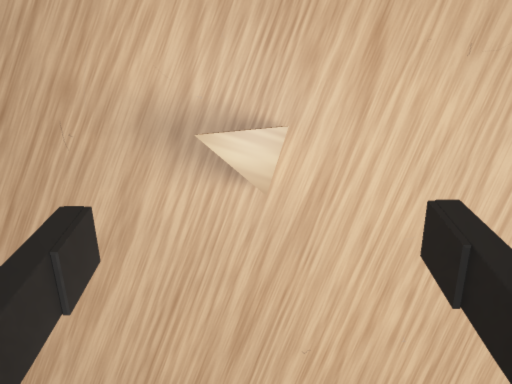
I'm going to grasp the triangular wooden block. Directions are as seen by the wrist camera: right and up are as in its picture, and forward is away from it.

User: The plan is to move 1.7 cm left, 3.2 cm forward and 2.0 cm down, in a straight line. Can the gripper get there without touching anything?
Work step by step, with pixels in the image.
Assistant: Path of the gripper's tip: [259, 231] to [211, 280]
Height above the table: 8.8 cm to 5.9 cm
Nothing is in the way.
Answer: Yes

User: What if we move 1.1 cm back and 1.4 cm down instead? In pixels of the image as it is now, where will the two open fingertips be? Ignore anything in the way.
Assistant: [83, 289] and [437, 283]

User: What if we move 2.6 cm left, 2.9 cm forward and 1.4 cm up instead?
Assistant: [49, 186] and [319, 181]

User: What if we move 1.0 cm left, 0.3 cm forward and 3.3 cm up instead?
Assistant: [67, 121] and [387, 115]

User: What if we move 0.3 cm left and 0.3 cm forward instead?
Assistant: [90, 233] and [409, 227]
